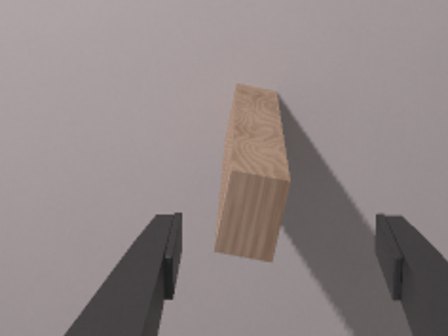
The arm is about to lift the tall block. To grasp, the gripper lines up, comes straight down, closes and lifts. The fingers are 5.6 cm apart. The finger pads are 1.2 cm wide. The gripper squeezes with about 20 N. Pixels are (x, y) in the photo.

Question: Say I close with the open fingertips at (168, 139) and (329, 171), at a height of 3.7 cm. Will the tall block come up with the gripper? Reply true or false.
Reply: true
